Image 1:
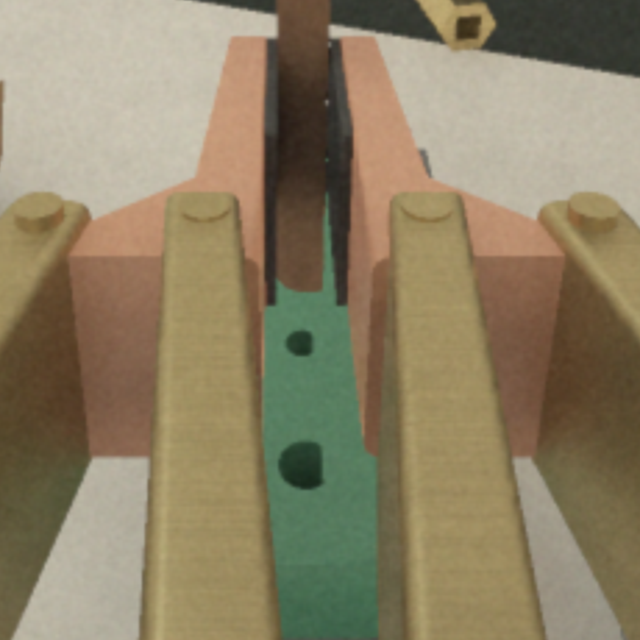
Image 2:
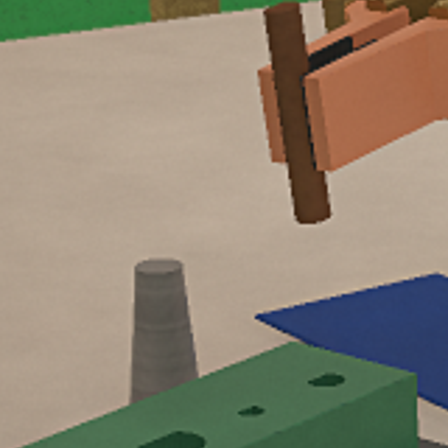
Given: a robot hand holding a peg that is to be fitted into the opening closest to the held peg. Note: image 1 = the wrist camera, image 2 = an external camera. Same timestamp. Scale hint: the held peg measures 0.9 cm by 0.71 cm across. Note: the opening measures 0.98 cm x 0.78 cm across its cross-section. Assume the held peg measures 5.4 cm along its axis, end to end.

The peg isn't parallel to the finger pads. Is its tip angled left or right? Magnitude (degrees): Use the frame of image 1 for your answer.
0°
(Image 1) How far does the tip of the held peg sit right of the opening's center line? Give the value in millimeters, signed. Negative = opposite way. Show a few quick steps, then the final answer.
Tip at (306, 274), opening at (305, 464)
Gap along the axis ≈ 43.2 mm
Pushed straight in, it lands at (308, 454)
Its miss has a component of 3.2 px right
Scale that way ≈ 5.7 px/mm
Offset = 3.2 / 5.7 = 0.6 mm
So: +0.6
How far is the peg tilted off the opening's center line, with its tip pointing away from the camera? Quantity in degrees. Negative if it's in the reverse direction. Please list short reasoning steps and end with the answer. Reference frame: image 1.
Tip at (306, 274)
30 mm back along its center line: (309, 96)
If it were straight, that would be at (304, 111)
The difference has a component of 16.5 px farther from the camera
At about 4.06 px/mm, that's 16.5 / 4.06 = 4.1 mm
Its upper end leans asin(4.1 / 30) = 8° that way, so its tip points closer to the camera
So: -8
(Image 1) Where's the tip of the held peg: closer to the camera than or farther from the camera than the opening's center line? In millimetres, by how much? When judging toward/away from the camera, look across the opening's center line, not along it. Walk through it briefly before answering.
Image 1: tip at (306, 274), opening at (305, 464)
Image 2: tip at (313, 216), opening at (325, 380)
Let g be the gap along the axis, d the offset away from image 1's camera, and s the offset to the right in image 1
s ≈ 0.6 mm
In image 1 it looks 26.9 mm out along the axis: 0.58 g + 0.81 d = 26.9
In image 2 it looks 40.2 mm out along the axis: 0.94 g - 0.25 d + 0.23 s = 40.2
Solving: g = 43.2 mm, d = 2.3 mm
So: 2.3 mm farther
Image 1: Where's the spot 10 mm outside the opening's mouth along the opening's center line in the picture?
(305, 427)
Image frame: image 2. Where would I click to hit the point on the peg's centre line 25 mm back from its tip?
(298, 121)
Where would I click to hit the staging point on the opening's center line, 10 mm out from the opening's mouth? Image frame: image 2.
(324, 342)
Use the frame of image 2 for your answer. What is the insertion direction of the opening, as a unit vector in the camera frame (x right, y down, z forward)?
[0.02, 0.95, 0.32]
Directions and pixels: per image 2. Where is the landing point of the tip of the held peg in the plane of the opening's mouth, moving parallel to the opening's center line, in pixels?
(318, 382)
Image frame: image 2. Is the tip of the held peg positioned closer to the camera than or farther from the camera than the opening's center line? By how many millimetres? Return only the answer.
1.1 mm closer
